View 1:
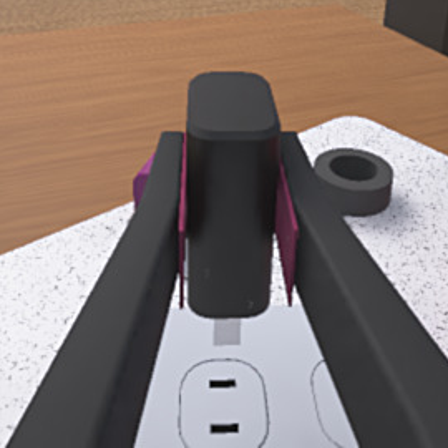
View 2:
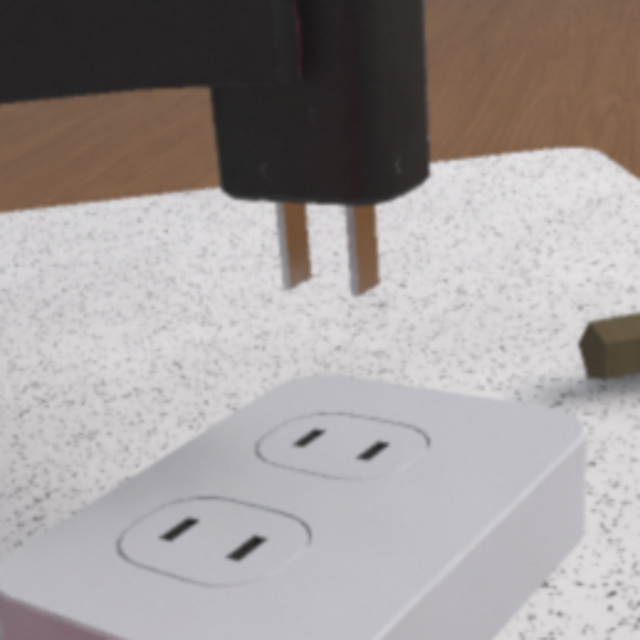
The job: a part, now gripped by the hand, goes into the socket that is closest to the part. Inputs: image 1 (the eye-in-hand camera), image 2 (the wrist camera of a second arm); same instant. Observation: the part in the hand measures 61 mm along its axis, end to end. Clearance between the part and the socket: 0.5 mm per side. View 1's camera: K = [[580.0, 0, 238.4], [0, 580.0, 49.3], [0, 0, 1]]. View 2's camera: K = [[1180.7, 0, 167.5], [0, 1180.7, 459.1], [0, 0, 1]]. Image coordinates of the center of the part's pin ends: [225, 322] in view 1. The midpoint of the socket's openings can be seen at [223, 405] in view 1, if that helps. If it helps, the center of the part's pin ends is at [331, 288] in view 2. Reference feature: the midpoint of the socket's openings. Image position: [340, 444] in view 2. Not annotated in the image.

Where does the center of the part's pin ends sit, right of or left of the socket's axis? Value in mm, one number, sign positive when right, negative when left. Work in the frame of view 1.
0.0

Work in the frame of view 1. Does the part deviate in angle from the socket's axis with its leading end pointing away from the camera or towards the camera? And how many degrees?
away, 0.1°

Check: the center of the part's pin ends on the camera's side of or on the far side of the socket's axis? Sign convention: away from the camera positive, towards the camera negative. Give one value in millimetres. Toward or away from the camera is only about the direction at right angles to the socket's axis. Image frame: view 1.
0.4

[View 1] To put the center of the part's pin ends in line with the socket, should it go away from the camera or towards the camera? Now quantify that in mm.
towards, 0.4 mm
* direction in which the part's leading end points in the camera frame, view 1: [-0.03, 0.94, 0.35]
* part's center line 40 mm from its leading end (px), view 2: [311, 23]
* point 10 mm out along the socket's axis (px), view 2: [336, 389]
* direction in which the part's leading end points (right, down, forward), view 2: [0.13, 0.90, 0.42]
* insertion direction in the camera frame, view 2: [0.13, 0.90, 0.42]
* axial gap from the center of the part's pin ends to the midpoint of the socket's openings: 27.6 mm
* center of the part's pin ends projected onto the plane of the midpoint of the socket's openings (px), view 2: [342, 444]
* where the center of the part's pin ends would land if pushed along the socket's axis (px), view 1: [223, 404]

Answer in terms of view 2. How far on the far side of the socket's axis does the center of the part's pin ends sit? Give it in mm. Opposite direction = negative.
-0.2
